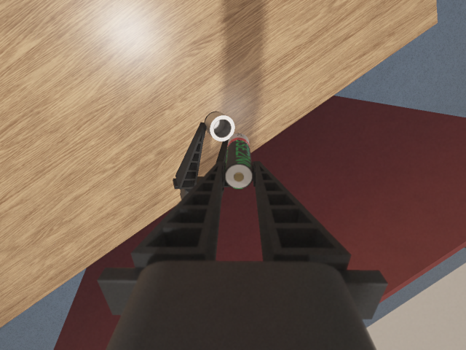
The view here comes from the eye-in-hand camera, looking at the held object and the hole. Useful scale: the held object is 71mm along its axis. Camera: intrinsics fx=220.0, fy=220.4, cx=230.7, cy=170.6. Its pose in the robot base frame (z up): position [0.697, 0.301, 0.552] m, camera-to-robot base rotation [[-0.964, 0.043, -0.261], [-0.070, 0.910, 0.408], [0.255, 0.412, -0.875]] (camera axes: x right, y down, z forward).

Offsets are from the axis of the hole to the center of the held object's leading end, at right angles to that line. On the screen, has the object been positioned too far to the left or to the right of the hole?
It has been positioned too far to the left.

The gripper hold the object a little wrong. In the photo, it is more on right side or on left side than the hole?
Left side

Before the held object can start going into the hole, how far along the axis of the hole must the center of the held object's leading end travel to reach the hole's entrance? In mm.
Unclear from this far: about 56 to 86 mm. A closer look would help.

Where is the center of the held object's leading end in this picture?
(238, 143)

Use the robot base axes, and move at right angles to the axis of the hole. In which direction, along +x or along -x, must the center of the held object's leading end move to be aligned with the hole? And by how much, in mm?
-x, 8 mm

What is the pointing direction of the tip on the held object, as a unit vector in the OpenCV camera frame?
[0.03, -0.45, 0.89]

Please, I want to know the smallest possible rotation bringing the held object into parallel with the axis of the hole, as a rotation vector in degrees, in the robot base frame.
[3, -23, 0]

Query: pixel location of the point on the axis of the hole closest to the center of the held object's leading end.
(245, 146)

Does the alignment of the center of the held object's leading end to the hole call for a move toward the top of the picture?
No

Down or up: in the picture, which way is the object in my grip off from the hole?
up

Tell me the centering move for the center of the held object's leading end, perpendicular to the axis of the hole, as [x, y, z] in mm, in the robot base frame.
[-8.3, 3.4, -1.0]

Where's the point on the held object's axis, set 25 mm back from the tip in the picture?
(238, 152)

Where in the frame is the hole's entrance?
(222, 128)

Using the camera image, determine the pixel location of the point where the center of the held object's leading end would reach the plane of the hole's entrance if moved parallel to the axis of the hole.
(216, 126)

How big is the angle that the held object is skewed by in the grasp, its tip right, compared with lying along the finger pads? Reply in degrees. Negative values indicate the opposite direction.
0

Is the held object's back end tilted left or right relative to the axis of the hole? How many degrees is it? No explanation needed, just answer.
Left, 23°

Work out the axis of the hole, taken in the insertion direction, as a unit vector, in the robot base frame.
[0.12, -0.01, -0.99]

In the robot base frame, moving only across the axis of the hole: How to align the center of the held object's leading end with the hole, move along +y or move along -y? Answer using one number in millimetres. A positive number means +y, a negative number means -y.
3
